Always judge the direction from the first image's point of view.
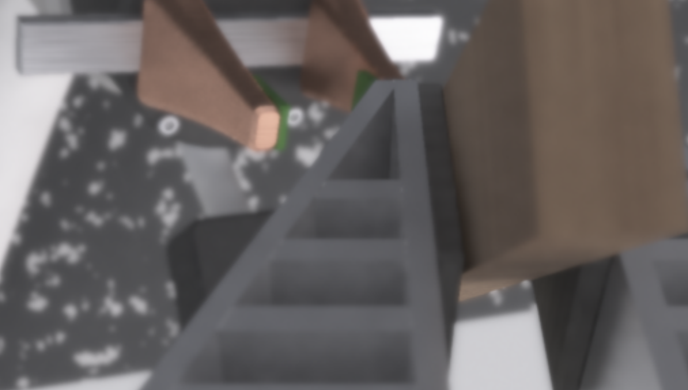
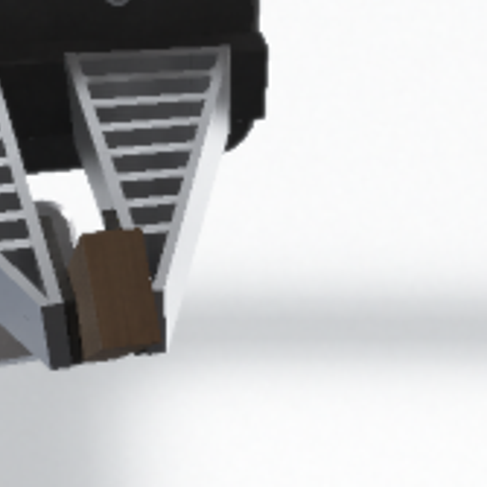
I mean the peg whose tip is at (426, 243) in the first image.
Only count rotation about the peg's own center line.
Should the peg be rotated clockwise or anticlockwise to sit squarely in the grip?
Clockwise
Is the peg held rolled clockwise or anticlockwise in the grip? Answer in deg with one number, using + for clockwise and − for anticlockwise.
-2
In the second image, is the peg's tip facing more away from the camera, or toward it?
Toward
